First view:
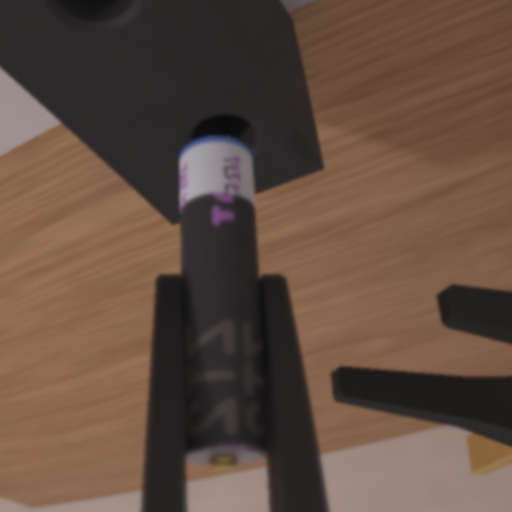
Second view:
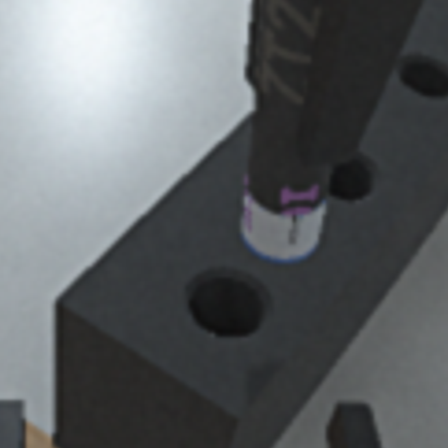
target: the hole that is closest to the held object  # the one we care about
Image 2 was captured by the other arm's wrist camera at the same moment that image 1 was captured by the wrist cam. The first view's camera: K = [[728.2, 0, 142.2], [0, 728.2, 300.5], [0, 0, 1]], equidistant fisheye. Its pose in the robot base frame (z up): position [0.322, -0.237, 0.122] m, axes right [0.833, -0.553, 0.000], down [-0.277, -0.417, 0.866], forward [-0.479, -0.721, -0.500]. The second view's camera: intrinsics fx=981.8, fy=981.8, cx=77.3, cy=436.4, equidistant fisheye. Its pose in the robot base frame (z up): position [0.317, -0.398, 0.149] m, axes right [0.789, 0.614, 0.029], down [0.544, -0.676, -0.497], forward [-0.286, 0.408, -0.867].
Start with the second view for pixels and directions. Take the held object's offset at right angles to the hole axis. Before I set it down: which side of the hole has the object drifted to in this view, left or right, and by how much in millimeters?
Right, 4.4 millimeters

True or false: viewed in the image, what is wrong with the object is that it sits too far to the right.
True

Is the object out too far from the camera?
Yes

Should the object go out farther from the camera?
No

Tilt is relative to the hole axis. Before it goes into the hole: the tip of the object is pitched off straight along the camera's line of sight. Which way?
Away from the lens

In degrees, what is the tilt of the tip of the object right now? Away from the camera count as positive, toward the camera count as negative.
+2°
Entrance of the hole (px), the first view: (224, 142)
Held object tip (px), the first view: (215, 156)
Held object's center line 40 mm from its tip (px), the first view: (223, 425)
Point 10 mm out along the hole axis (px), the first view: (228, 190)
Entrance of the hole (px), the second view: (228, 303)
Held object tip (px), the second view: (280, 235)
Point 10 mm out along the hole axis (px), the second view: (240, 257)
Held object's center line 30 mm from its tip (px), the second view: (302, 65)
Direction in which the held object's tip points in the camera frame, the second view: [0.07, 0.49, 0.87]
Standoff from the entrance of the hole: 9.5 mm
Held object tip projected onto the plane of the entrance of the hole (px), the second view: (267, 278)
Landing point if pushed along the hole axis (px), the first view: (211, 110)
